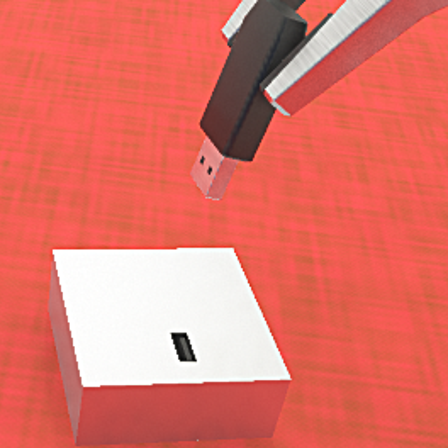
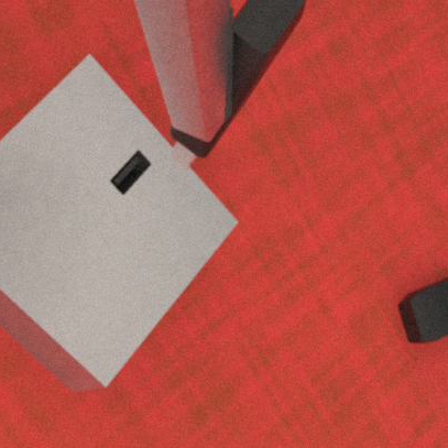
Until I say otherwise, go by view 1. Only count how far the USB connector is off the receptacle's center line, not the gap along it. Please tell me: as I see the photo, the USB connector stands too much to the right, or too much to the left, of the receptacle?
Too much to the left
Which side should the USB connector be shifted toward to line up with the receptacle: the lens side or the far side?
the lens side
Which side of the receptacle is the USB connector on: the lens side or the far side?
the far side
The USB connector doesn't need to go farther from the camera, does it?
No, it doesn't.
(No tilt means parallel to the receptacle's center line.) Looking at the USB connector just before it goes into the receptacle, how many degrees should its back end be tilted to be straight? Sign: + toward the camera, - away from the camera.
+9.2°
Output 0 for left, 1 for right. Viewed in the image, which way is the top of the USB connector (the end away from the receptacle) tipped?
1
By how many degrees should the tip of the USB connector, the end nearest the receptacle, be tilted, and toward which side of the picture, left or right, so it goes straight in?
11.9° to the right
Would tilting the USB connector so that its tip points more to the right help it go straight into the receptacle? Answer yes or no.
yes
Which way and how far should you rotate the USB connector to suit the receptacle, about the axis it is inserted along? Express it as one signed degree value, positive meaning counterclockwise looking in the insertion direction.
-5.2°
